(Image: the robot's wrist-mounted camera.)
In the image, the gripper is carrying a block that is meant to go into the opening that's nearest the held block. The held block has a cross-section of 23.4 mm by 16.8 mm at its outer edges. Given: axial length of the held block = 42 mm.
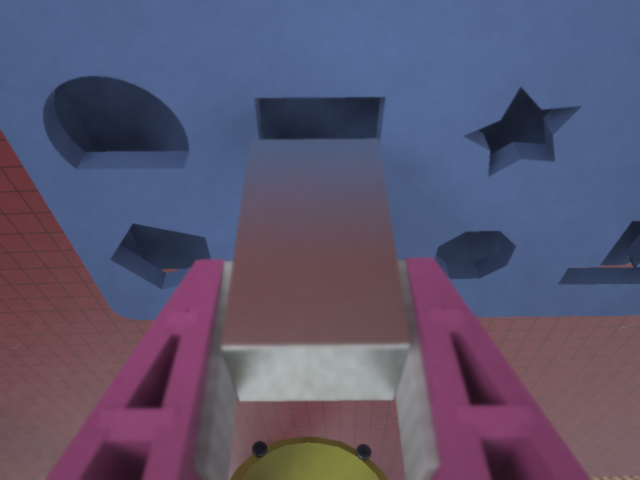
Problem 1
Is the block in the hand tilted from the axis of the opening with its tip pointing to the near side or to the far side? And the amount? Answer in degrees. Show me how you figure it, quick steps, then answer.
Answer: If it were straight, the block would be seen about 41° from end-on
It's seen about 41° from end-on
Its back end leans 41 - 41 = 0°
Final answer: 0°
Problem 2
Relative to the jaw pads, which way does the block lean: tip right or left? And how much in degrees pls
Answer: 0°
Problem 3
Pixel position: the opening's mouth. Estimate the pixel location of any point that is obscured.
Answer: (319, 137)
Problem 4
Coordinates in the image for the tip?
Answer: (314, 173)
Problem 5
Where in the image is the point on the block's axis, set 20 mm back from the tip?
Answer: (315, 252)
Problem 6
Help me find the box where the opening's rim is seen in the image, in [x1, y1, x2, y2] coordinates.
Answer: [254, 96, 385, 172]
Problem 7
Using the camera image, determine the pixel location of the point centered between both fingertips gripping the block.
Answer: (315, 284)
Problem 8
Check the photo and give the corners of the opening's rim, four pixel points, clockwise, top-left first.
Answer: (254, 97), (385, 96), (376, 171), (263, 172)
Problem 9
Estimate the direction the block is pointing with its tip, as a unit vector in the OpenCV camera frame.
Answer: [-0.01, -0.75, 0.66]
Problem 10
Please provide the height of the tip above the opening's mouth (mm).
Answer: 11.4
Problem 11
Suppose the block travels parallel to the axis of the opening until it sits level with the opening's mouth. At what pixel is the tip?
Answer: (314, 137)
